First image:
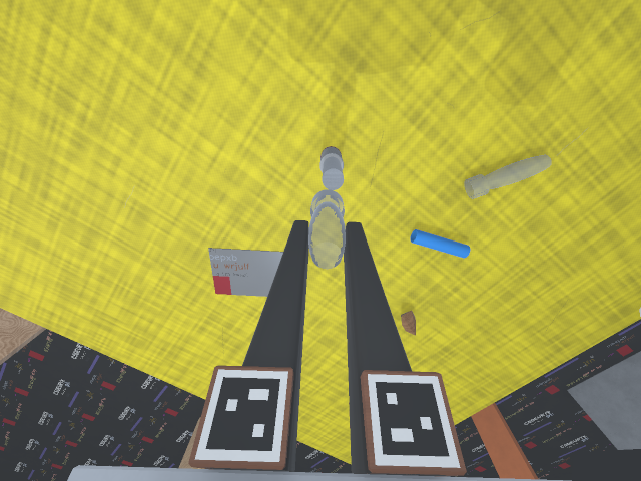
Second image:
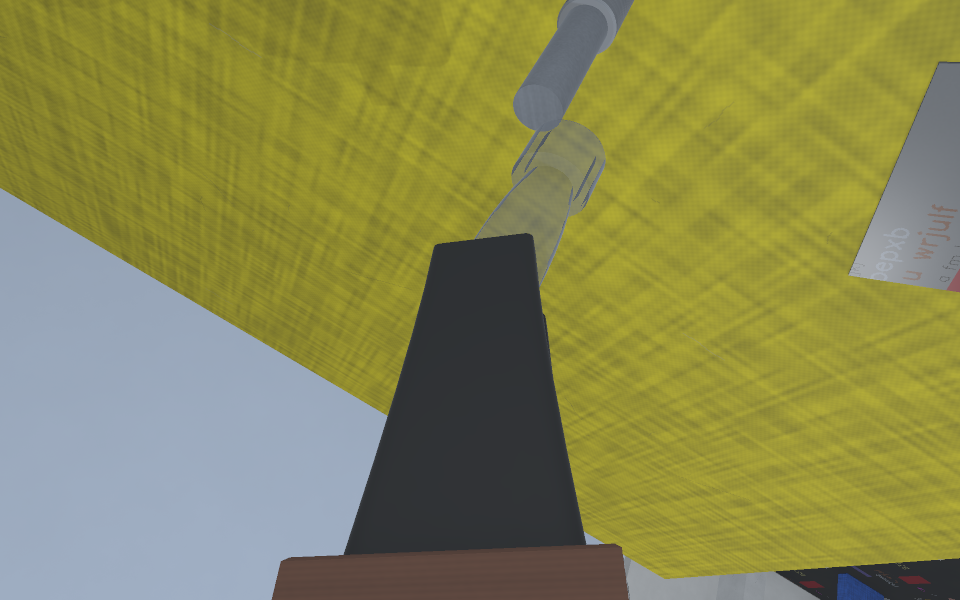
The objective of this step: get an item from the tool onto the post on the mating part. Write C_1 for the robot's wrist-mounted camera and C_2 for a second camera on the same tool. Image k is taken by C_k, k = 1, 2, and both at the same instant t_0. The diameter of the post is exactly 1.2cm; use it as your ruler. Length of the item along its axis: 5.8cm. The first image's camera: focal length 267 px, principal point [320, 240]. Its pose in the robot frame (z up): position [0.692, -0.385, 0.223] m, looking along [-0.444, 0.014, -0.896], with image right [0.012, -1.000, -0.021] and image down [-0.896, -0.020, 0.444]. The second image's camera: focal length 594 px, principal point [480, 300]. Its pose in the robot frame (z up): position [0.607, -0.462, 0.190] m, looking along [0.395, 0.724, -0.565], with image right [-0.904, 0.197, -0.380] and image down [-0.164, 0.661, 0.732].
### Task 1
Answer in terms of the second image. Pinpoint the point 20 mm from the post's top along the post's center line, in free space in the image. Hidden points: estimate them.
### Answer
[506, 161]

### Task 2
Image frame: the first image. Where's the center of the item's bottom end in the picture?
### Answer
[327, 205]

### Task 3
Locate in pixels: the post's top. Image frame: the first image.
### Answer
[332, 179]

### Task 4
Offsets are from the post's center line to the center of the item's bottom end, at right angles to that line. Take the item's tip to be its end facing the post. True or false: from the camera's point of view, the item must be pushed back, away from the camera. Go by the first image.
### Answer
False

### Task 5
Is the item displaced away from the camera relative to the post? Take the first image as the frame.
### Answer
Yes

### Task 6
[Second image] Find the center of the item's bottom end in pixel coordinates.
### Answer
[567, 153]

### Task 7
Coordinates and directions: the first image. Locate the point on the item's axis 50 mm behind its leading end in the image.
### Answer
[326, 245]

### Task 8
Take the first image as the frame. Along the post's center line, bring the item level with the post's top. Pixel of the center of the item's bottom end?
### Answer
[327, 198]

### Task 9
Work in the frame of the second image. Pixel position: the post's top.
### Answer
[537, 108]

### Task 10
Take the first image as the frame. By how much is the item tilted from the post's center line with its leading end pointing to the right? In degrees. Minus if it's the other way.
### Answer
0

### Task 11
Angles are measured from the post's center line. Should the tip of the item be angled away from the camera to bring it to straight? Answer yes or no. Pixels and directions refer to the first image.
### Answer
no

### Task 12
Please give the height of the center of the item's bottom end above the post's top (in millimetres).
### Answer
12.0 mm

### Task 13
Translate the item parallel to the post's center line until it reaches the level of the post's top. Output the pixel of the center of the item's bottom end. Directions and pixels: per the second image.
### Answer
[583, 121]

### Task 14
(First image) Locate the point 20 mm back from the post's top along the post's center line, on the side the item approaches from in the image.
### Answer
[333, 189]

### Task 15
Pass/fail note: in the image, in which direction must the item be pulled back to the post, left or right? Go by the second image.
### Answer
Left
